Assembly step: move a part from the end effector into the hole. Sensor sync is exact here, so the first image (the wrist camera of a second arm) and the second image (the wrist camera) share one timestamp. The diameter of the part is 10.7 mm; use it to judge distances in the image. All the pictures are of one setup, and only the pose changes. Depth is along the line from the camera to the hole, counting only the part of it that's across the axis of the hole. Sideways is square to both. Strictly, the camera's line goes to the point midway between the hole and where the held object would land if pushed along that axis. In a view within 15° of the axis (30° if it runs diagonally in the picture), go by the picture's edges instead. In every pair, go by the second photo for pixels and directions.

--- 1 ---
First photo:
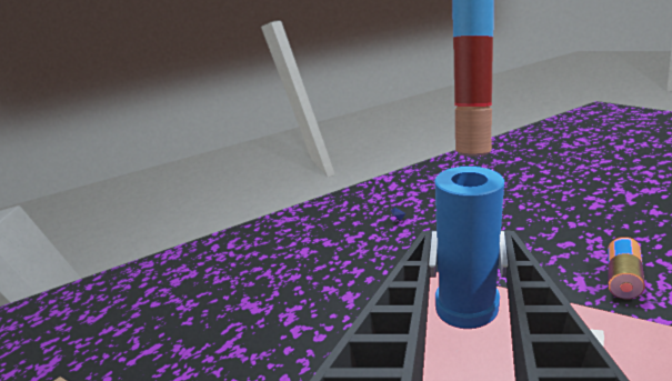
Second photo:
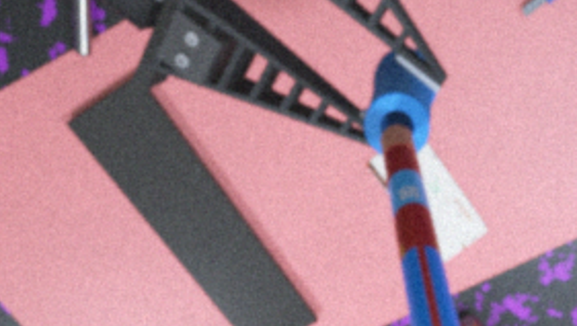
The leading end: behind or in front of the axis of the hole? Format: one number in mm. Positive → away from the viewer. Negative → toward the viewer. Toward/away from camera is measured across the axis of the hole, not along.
+1

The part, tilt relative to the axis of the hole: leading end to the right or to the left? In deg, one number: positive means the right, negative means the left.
-9

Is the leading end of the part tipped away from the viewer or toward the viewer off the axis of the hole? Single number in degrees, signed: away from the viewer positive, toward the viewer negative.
-3

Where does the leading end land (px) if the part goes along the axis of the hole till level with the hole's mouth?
(398, 132)

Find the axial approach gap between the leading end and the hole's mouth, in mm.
8

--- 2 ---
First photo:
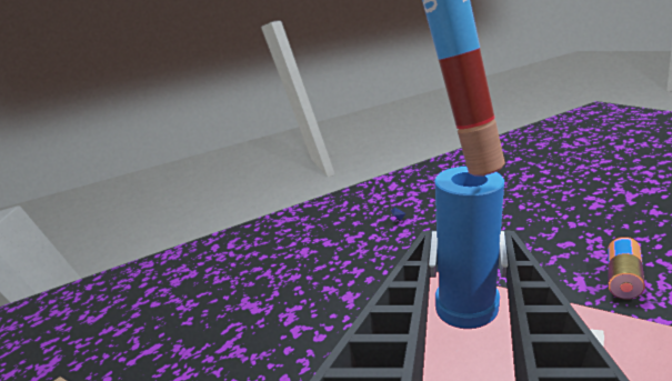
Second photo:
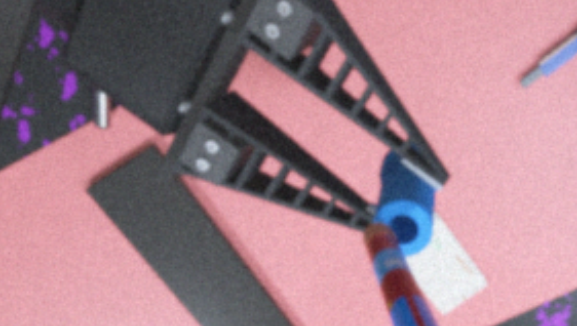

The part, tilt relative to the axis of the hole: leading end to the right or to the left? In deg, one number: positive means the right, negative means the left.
-10

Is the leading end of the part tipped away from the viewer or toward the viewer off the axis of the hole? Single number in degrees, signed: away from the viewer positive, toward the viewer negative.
+12

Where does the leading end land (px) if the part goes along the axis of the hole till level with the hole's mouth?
(379, 229)

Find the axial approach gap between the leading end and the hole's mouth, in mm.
6

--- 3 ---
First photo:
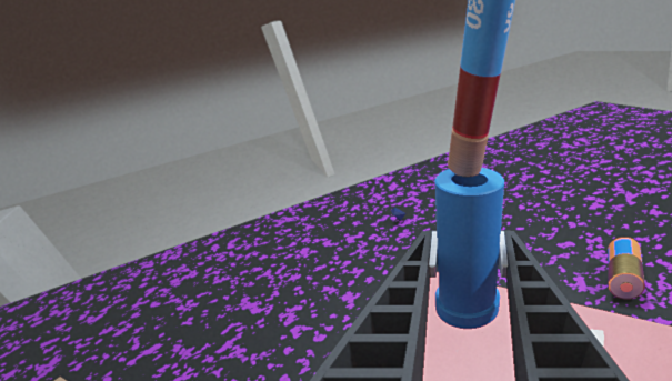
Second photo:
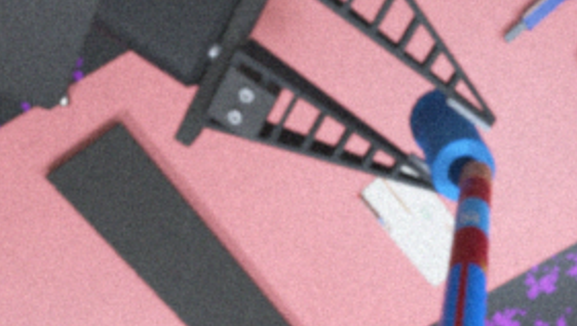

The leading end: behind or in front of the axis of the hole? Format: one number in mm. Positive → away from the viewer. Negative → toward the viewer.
+2

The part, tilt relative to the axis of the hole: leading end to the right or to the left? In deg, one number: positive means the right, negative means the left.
+12

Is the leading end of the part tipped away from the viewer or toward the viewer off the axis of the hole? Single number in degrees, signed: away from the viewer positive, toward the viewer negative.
+6

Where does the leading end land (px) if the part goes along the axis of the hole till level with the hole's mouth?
(476, 173)

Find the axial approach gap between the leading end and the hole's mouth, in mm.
2

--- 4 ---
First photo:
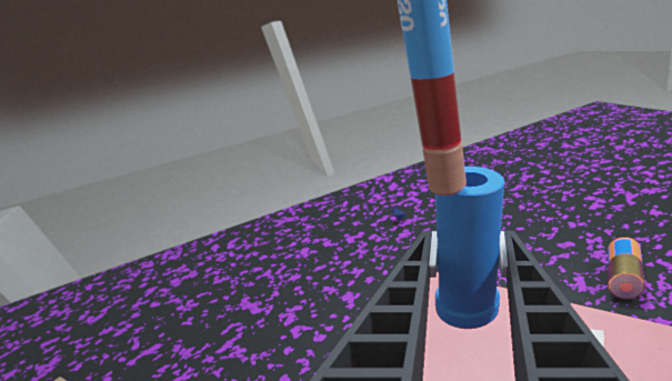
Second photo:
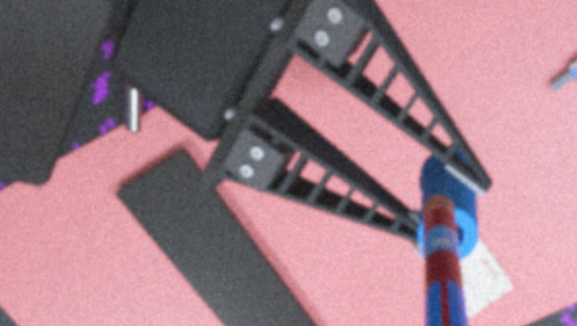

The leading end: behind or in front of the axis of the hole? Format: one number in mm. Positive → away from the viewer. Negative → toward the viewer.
-10

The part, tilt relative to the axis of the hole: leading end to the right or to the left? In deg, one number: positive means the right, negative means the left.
-2

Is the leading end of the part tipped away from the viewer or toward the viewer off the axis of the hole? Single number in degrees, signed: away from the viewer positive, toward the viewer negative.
+6

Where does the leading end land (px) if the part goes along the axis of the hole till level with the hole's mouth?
(438, 208)

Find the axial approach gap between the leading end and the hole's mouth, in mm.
1

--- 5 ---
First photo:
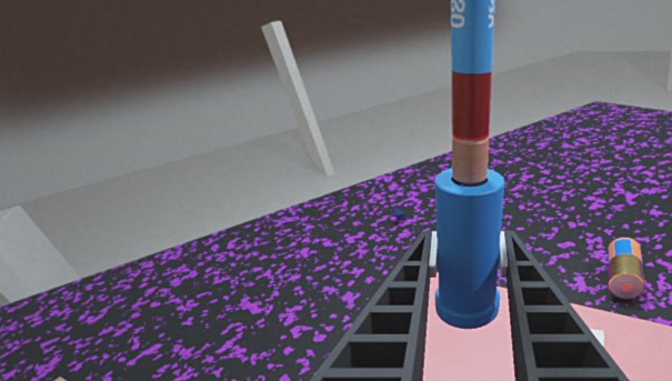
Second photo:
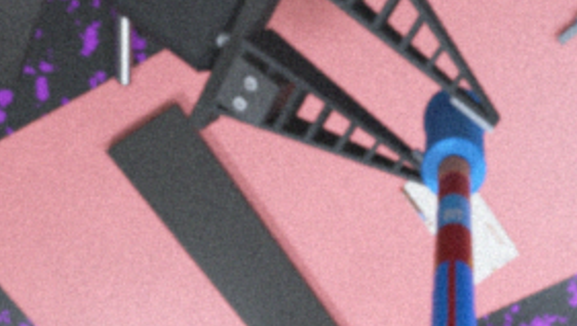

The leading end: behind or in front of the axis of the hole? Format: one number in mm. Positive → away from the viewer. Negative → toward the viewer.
0

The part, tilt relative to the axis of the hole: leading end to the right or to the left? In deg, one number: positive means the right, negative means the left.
0

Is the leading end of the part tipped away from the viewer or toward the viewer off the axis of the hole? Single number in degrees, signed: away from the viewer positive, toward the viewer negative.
0

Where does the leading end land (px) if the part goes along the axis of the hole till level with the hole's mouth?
(454, 171)

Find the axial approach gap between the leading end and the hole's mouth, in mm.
0

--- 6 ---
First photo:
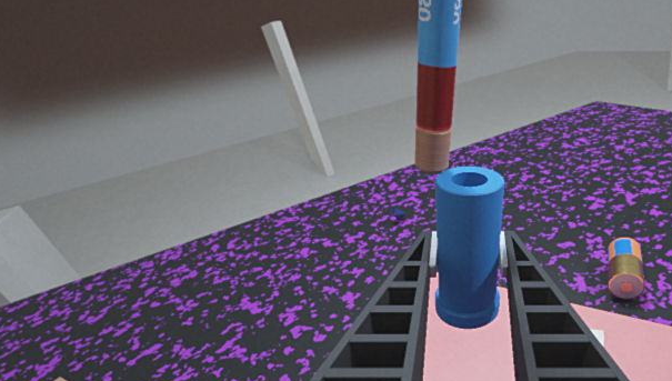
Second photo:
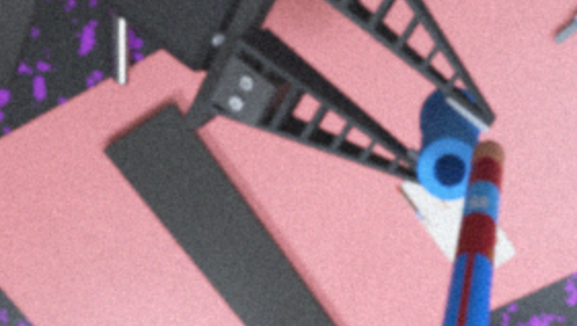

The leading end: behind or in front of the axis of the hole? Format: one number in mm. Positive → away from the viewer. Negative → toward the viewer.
-5

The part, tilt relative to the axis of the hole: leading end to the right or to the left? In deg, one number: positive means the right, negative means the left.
+5

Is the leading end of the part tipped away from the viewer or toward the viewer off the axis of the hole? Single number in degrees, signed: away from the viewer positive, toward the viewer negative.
-2

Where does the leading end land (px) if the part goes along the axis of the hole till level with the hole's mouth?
(488, 153)

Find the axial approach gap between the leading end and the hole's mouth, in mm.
1
